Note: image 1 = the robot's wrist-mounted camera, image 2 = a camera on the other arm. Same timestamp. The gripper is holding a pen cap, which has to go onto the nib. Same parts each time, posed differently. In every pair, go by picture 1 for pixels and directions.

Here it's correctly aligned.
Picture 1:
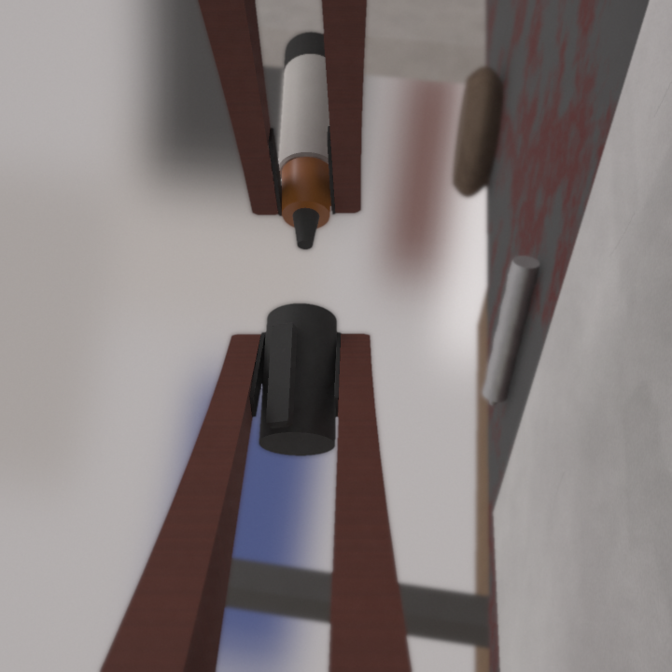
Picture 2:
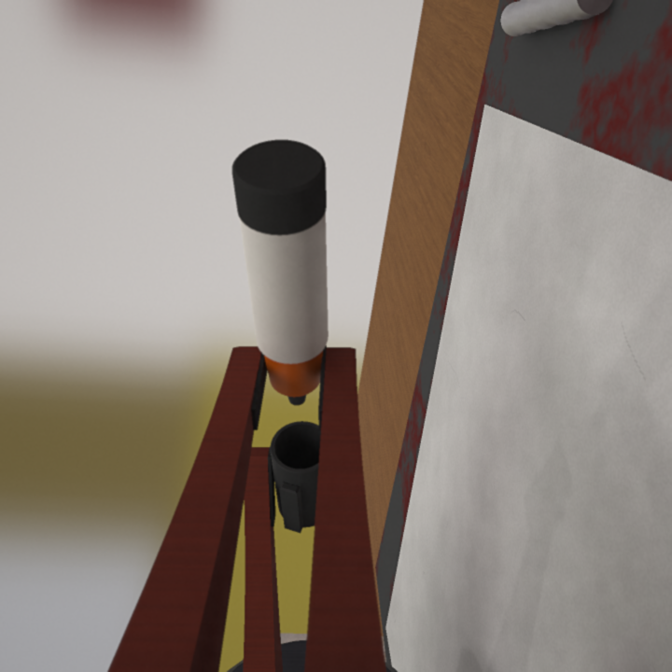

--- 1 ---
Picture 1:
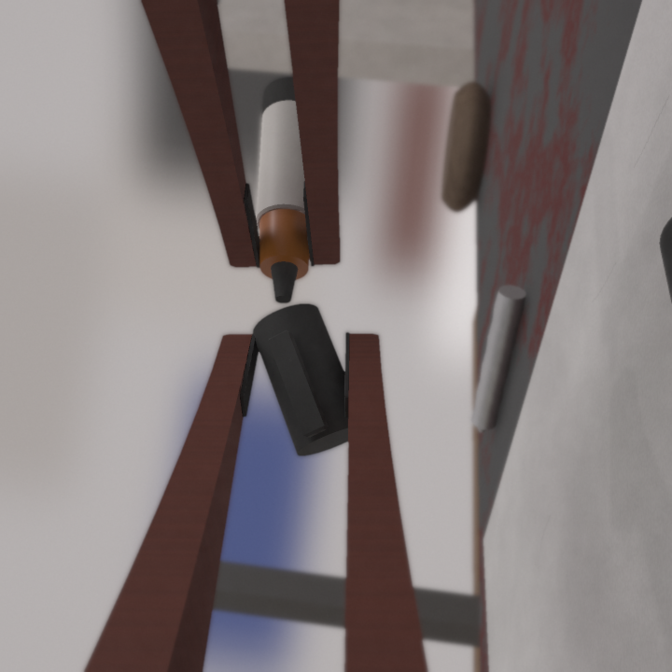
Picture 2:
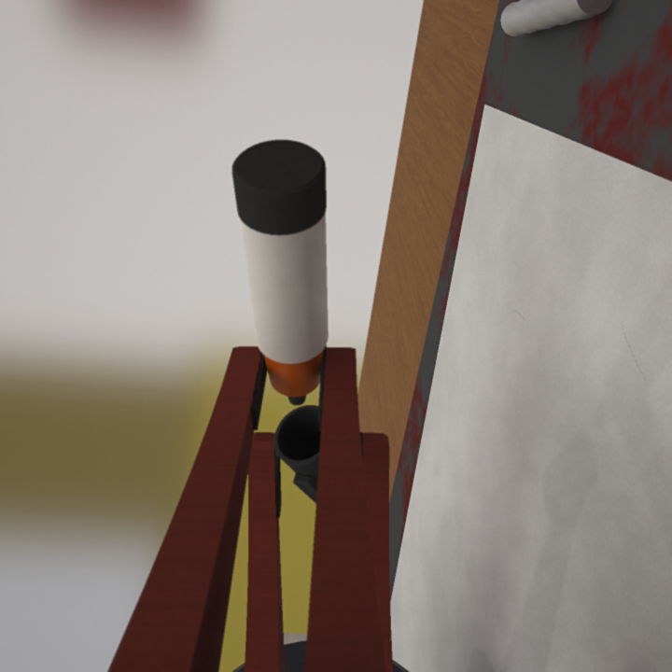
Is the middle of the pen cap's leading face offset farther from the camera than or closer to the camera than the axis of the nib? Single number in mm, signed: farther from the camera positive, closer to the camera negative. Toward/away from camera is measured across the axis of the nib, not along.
-4.7

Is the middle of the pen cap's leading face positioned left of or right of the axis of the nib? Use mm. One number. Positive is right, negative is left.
0.7

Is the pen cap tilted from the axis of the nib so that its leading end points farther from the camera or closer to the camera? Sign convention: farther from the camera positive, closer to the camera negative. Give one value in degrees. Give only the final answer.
-5
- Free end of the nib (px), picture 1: [283, 299]
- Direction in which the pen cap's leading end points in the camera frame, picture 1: [-0.36, -0.88, 0.32]

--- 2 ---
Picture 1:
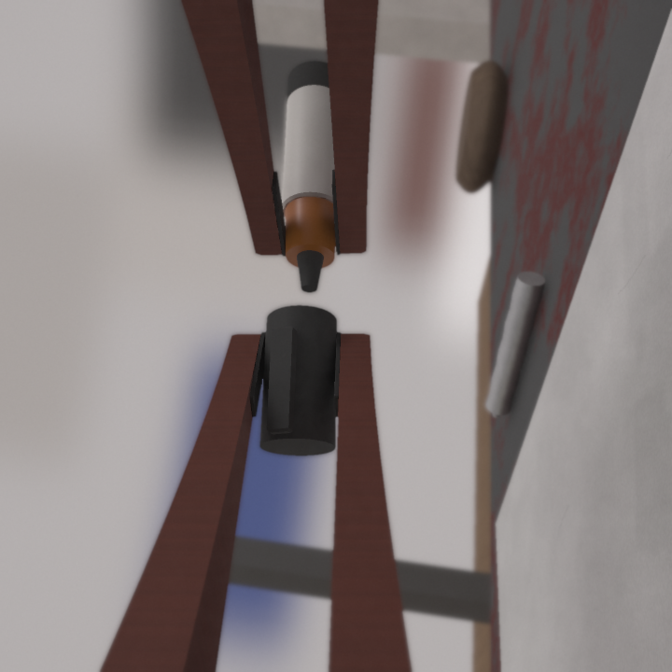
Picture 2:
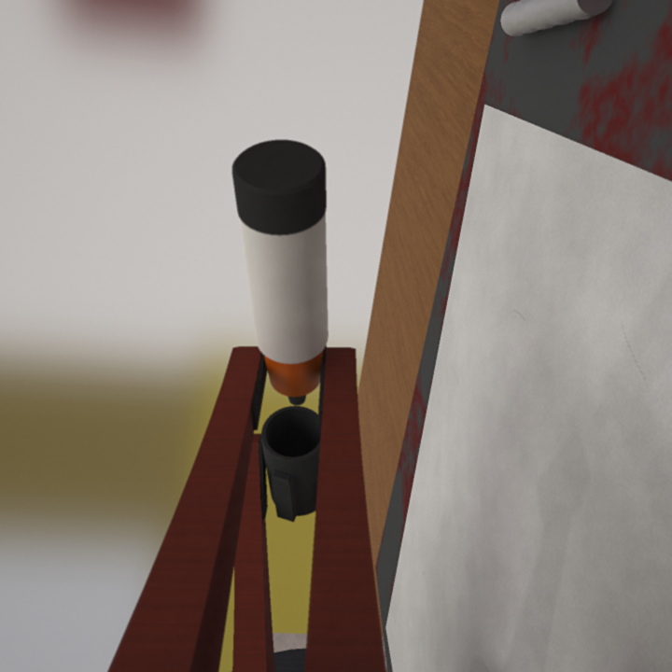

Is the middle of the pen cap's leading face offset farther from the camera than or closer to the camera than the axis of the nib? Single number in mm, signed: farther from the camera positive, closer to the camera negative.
-3.0

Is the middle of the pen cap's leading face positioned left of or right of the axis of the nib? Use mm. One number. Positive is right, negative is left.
-1.5

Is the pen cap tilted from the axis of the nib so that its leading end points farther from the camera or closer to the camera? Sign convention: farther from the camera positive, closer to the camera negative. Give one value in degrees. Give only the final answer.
-2
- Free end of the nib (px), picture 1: [309, 289]
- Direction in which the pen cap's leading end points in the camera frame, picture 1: [0.01, -0.92, 0.38]

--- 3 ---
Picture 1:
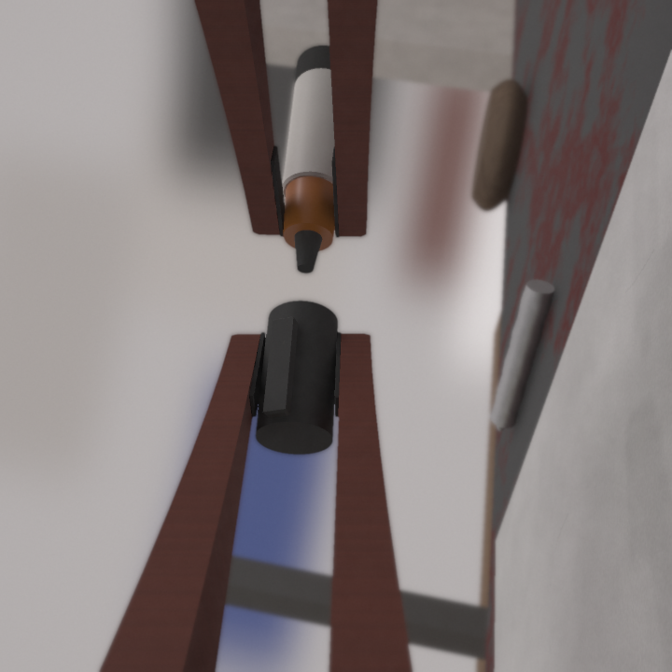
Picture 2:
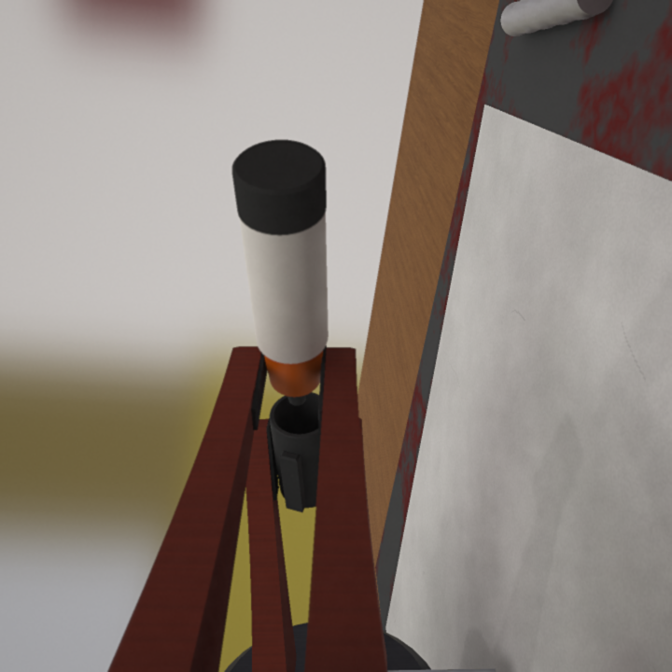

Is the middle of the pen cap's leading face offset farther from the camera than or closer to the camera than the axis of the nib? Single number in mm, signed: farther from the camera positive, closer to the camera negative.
3.8

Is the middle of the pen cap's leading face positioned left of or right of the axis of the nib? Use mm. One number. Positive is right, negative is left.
0.7

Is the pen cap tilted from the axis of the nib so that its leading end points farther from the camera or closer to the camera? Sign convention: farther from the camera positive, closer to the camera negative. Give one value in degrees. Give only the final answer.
6
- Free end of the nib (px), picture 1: [305, 269]
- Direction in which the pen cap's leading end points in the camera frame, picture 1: [0.04, -0.84, 0.55]

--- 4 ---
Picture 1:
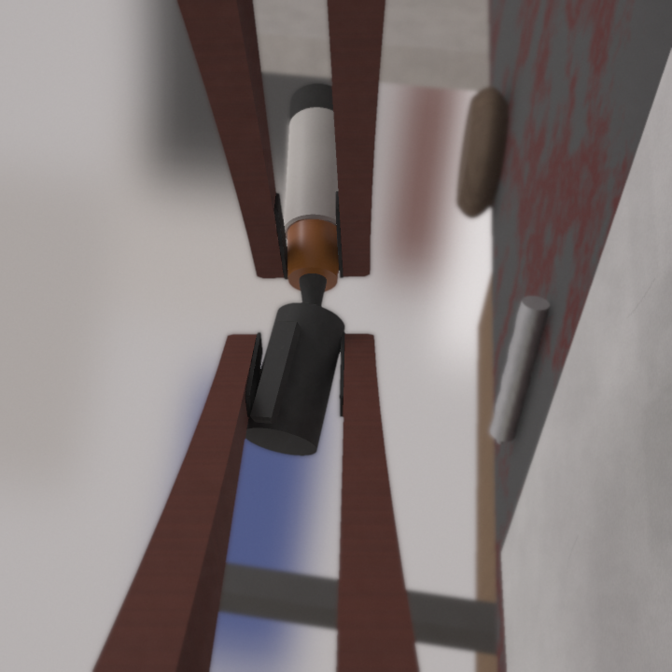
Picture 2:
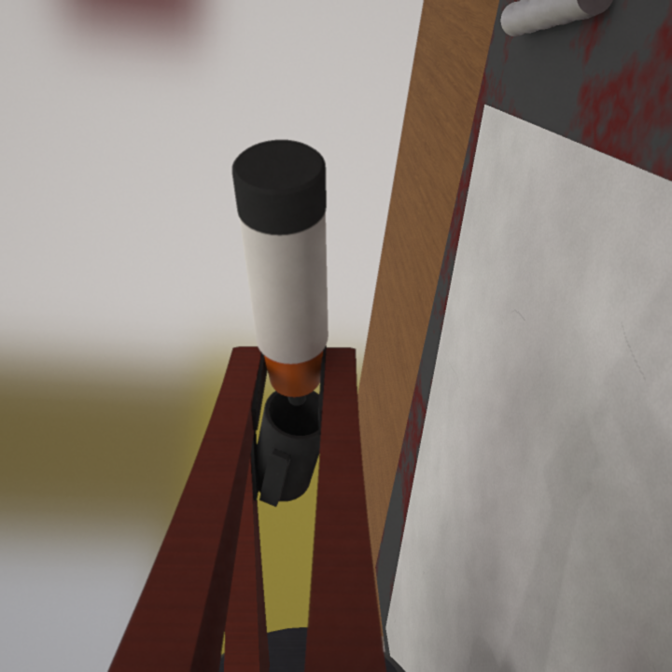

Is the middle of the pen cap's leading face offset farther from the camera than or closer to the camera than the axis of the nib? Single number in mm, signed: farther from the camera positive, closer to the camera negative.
-1.7

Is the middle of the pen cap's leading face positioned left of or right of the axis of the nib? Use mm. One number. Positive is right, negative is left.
-0.1

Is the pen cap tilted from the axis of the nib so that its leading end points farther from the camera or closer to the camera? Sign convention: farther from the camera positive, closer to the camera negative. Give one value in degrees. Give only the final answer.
-1
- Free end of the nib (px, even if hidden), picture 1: [311, 312]
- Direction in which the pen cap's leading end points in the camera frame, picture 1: [0.21, -0.88, 0.44]

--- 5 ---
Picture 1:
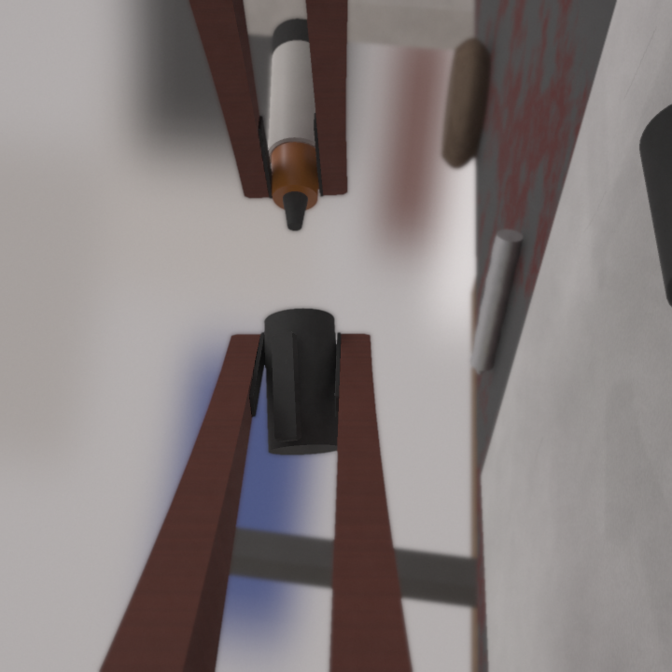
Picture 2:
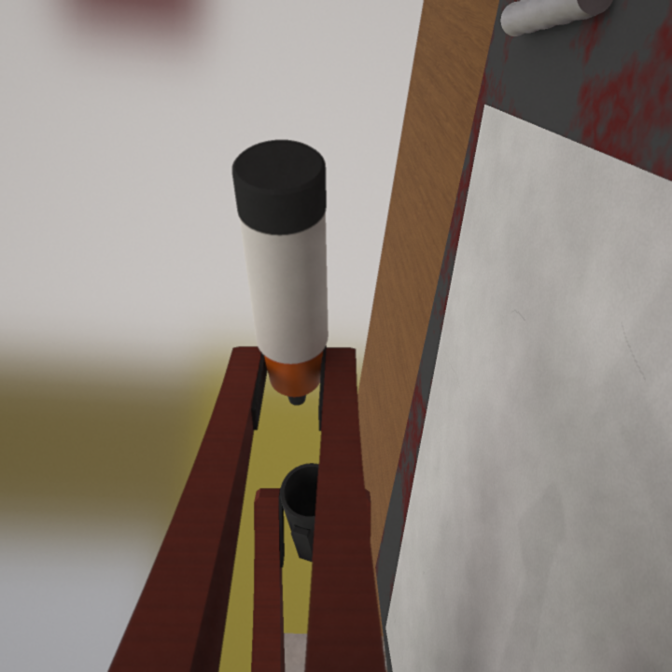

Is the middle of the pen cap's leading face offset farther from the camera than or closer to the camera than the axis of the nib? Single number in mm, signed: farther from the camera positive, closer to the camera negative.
-7.9

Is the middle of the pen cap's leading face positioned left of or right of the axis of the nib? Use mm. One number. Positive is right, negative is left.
1.6

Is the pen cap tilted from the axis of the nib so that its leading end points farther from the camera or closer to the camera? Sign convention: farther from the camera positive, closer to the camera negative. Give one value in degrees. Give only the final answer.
-7
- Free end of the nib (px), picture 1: [294, 227]
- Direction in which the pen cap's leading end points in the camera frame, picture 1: [-0.06, -0.96, 0.29]
